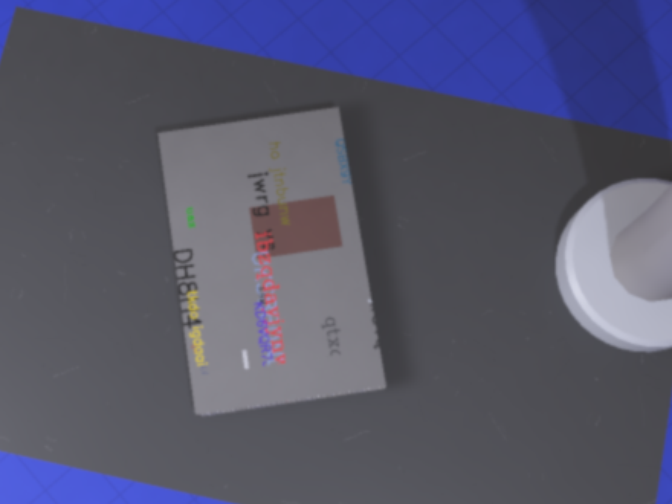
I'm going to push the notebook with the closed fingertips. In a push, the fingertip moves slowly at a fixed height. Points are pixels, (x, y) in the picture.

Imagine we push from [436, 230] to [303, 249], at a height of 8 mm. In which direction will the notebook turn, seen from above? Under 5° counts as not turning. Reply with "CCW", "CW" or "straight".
straight
